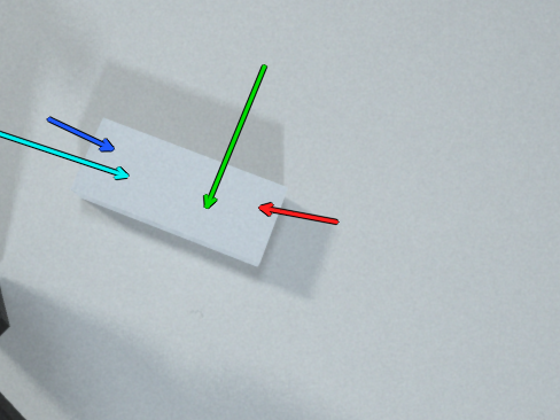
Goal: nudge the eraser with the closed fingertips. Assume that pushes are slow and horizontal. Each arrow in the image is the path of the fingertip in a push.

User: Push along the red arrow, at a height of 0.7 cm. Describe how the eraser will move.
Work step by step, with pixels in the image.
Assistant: The push goes from (336, 221) to (261, 207).
In the image, it goes mostly left.
The center of mass is at (181, 192).
The push's line passes through the center of mass.
Pushing left, through the center of mass, slides it with almost no turn.
Answer: It slides along with almost no turn.
